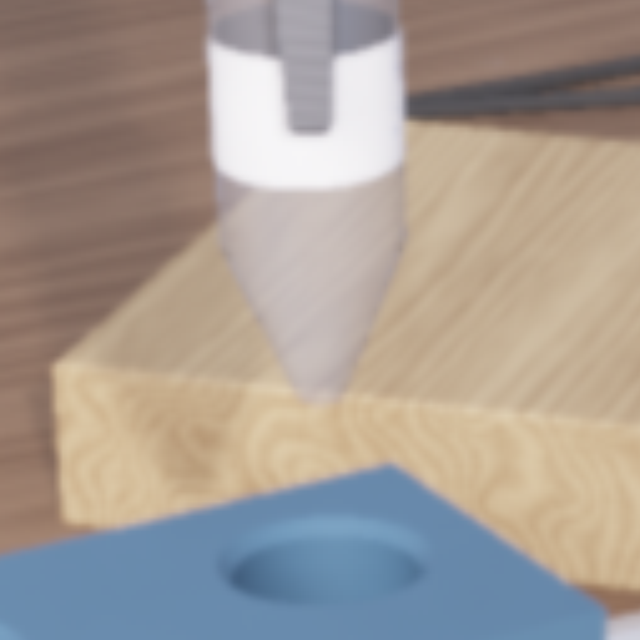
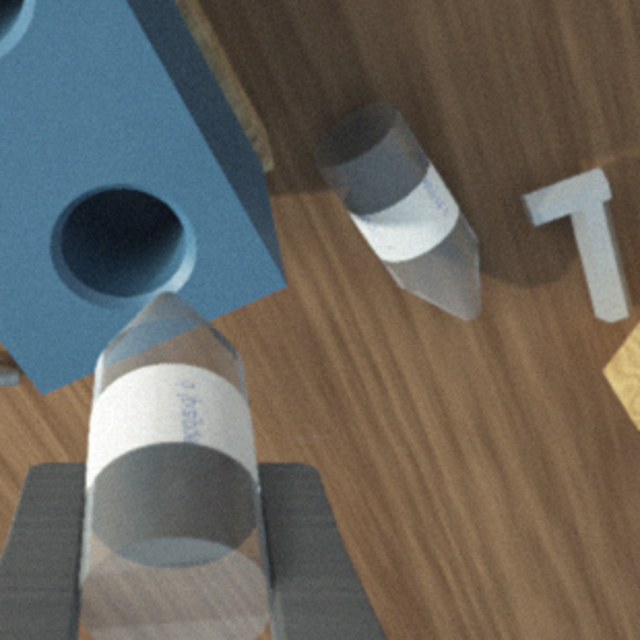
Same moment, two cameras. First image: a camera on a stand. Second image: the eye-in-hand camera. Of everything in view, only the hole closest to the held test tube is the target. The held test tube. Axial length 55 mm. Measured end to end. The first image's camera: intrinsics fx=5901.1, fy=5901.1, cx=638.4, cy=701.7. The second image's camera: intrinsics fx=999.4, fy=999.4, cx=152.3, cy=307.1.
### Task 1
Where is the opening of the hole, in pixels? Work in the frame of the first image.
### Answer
[325, 560]
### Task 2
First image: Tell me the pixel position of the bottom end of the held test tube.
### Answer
[320, 396]
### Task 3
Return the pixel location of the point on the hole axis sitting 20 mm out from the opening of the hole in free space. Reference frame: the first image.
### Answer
[317, 386]
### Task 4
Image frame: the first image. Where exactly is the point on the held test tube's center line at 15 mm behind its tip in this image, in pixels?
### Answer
[314, 264]
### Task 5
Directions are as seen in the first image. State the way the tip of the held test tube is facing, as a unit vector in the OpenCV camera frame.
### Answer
[0.02, 0.91, 0.42]
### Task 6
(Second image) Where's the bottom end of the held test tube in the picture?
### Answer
[168, 305]
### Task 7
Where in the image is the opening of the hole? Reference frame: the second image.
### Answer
[123, 249]
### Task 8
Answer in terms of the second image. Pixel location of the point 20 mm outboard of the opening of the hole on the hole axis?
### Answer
[120, 320]
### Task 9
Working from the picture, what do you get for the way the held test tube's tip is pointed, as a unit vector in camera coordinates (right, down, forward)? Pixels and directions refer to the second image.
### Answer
[0.00, -0.56, 0.83]
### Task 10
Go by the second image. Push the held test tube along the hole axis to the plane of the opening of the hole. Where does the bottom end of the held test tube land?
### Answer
[167, 249]
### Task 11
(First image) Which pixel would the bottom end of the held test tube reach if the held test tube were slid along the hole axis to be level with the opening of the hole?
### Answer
[326, 534]
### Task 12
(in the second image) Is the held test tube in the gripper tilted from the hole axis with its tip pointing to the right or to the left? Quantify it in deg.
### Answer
0°
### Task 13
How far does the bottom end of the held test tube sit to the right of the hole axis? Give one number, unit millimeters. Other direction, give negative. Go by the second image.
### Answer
7
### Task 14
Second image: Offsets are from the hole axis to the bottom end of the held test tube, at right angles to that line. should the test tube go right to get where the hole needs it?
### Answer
no
